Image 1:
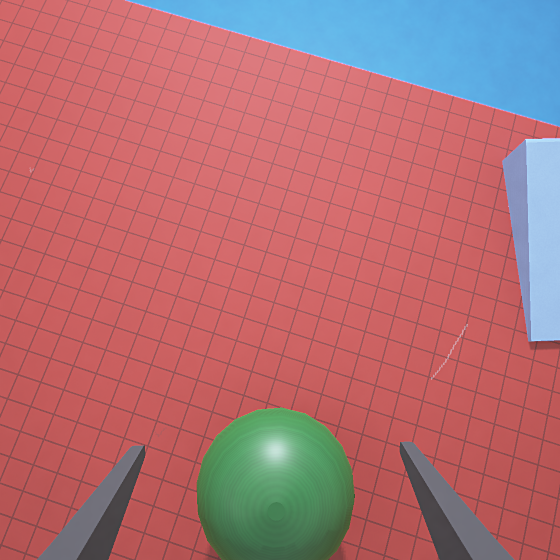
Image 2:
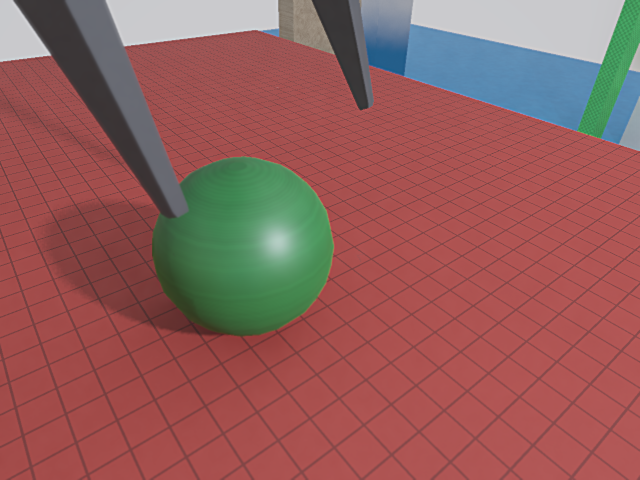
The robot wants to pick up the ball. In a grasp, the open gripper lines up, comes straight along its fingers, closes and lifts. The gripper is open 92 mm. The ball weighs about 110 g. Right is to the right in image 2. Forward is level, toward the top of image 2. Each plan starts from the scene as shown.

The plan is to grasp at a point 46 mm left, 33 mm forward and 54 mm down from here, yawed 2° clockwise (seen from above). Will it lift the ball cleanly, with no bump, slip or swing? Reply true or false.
false

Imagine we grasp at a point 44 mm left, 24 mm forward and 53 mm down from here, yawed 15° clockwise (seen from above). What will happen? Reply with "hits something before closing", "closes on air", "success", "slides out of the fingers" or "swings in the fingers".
slides out of the fingers

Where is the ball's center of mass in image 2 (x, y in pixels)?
(245, 246)

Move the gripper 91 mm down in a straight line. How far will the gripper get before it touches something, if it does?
About 84 mm

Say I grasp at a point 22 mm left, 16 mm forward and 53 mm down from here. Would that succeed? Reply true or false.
true
